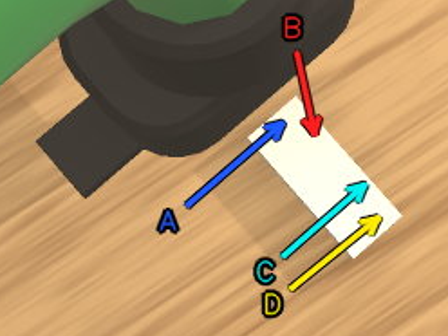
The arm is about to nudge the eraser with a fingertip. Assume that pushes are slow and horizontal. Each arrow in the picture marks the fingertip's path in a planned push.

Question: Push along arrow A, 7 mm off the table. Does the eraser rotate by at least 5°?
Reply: Yes.
